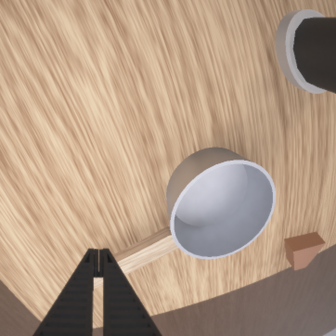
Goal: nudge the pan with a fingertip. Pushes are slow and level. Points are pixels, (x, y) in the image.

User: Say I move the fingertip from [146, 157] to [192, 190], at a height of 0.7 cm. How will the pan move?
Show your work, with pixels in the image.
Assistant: In the image, it goes mostly right.
The center of mass is at [207, 204]. Projected to the push's height, it's at [203, 198].
The push's line passes through the center of mass.
Pushing right, through the center of mass, slides it with almost no turn.
Answer: It slides along with almost no turn.
